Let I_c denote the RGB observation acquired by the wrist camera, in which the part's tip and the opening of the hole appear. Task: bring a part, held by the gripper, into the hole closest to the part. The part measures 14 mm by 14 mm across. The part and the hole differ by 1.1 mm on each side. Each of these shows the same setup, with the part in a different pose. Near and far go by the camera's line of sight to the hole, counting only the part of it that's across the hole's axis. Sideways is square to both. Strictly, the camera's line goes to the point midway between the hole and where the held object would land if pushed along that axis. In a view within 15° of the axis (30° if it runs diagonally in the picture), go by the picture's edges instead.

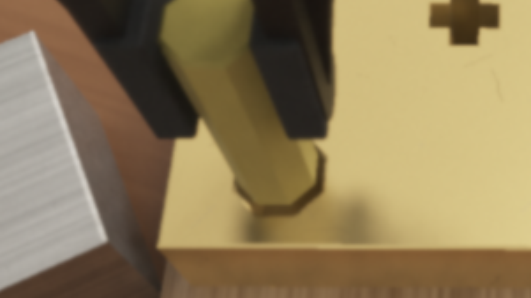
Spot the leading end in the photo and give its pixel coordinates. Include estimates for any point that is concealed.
[278, 170]

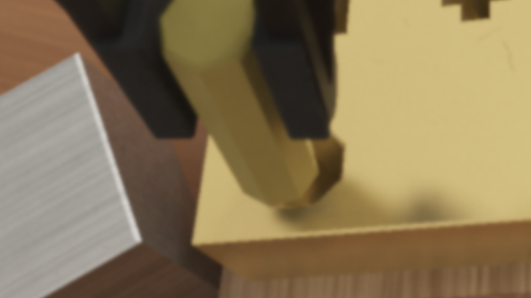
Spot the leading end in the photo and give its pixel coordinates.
[278, 170]

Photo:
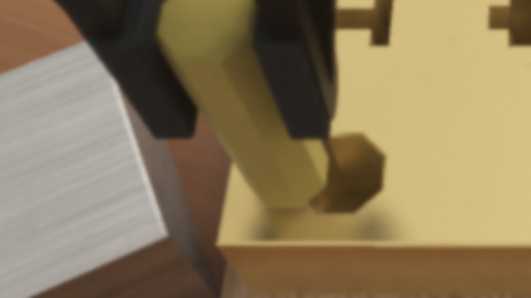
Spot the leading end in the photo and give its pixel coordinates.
[290, 174]
